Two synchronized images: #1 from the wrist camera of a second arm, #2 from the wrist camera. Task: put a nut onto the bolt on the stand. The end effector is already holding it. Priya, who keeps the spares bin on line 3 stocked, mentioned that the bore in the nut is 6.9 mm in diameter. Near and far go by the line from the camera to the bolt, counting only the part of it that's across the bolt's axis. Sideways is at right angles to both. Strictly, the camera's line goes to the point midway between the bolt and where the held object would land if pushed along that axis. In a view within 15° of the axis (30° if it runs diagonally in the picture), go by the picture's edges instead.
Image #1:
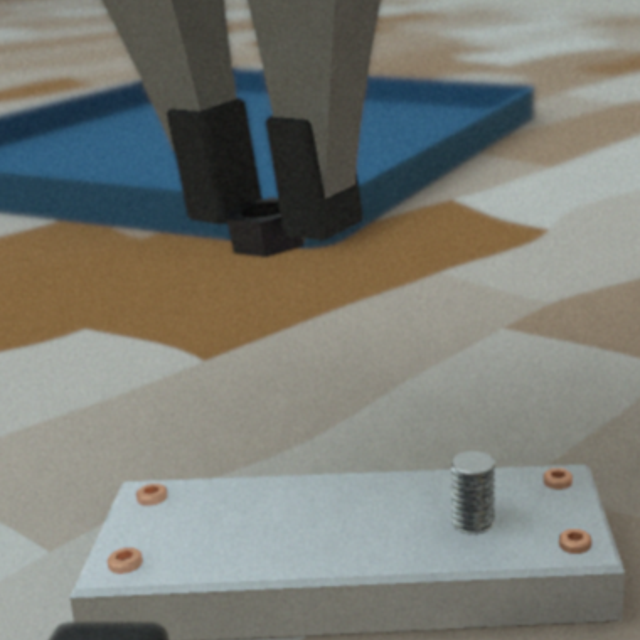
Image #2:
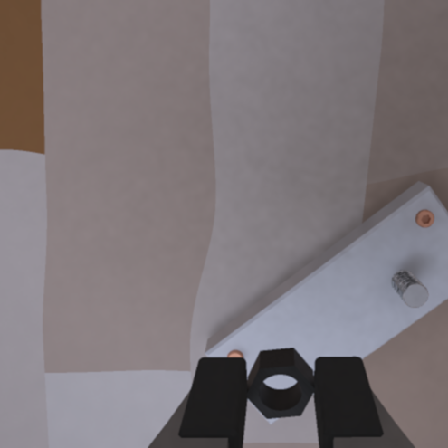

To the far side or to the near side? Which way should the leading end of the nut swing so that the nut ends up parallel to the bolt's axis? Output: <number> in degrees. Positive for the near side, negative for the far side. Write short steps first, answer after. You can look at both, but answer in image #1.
Leading end at [271, 244]
10 mm back along its center line: [259, 174]
If it were straight, that would be at [266, 173]
The difference has a component of 0.7 px to the near side
At about 1.91 px/mm, that's 0.7 / 1.91 = 0.4 mm
Its back end leans asin(0.4 / 10) = 2° that way, so its leading end points to the far side
So: 2
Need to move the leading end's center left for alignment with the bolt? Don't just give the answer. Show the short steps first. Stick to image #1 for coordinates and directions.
Leading end at [271, 244], bolt at [473, 461]
Gap along the axis ≈ 25.1 mm
Pushed straight on, it lands at [283, 408]
Its miss has a component of 187.3 px left
Scale that way ≈ 7.23 px/mm
Offset = 187.3 / 7.23 = 25.9 mm
So: No
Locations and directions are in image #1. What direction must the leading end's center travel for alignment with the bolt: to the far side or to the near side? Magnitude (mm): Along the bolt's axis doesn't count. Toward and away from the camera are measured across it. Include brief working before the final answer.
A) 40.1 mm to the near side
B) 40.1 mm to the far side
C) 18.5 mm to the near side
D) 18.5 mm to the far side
Image #1: leading end at [271, 244], bolt at [473, 461]
Image #2: leading end at [280, 372], bolt at [416, 296]
Let g be the gap along the axis, d the offset away from image #1's camera, and s the offset to the right in image #1
s ≈ -25.9 mm
In image #1 it looks 29.6 mm out along the axis: 0.87 g + 0.49 d + 0.05 s = 29.6
In image #2 it looks -4.1 mm out along the axis: 0.5 g - 0.87 d + 0.02 s = -4.1
Solving: g = 25.1 mm, d = 18.5 mm
So: C
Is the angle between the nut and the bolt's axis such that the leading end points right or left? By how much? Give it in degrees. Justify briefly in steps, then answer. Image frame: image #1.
Leading end at [271, 244]
10 mm back along its center line: [259, 174]
If it were straight, that would be at [266, 173]
The difference has a component of 7.0 px left
At about 7.55 px/mm, that's 7.0 / 7.55 = 0.9 mm
Its back end leans asin(0.9 / 10) = 5° that way, so its leading end points right
So: Right, 5 deg
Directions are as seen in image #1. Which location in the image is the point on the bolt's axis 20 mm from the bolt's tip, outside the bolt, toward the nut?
[472, 320]
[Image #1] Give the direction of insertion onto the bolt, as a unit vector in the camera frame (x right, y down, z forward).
[0.00, 0.94, 0.34]
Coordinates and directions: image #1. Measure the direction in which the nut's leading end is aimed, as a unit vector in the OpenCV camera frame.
[0.09, 0.92, 0.38]
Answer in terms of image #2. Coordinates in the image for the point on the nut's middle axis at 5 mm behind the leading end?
[280, 392]
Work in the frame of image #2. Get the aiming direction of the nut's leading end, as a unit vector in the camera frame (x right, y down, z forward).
[0.00, -0.31, 0.95]
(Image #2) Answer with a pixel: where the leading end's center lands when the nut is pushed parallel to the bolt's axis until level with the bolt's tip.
[274, 308]
